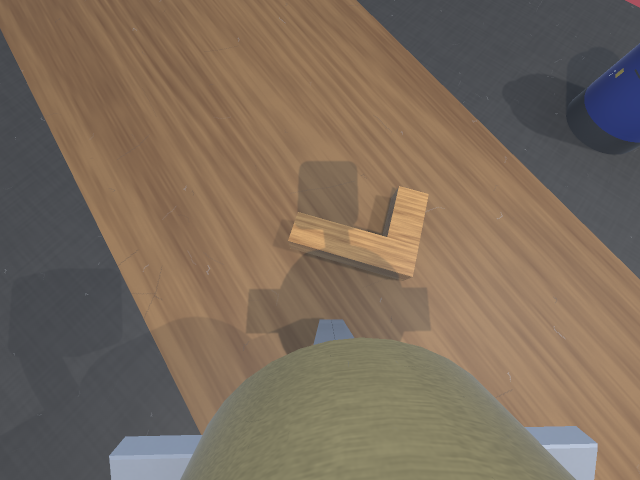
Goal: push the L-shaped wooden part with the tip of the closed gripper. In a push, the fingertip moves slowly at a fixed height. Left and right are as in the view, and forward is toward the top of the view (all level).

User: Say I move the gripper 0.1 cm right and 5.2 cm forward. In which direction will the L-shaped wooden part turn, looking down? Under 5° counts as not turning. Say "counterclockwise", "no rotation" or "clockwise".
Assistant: clockwise

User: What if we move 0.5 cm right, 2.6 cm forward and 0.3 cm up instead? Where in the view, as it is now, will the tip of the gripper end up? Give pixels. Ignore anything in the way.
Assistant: [339, 279]

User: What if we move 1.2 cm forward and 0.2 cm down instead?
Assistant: [330, 304]

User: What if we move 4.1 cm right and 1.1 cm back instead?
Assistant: [404, 345]
